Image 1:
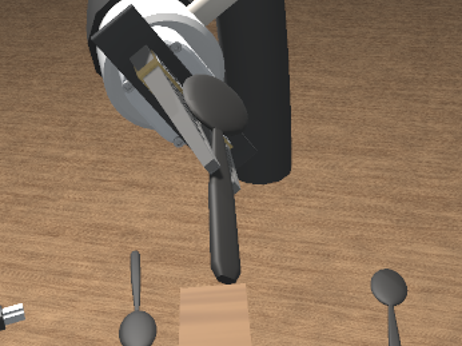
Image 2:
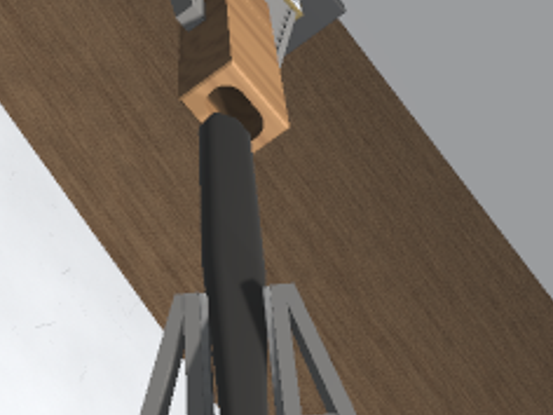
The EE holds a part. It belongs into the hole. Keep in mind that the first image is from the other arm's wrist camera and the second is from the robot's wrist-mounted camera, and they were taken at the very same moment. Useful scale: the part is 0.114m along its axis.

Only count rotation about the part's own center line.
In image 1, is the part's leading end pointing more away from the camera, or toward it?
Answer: toward
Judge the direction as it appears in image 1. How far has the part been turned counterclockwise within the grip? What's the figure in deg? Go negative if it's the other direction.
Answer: +26
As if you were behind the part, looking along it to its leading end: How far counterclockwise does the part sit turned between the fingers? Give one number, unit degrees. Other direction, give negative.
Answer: -26
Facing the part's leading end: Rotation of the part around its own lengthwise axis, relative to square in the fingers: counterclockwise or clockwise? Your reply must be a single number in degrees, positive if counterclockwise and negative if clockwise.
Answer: +26
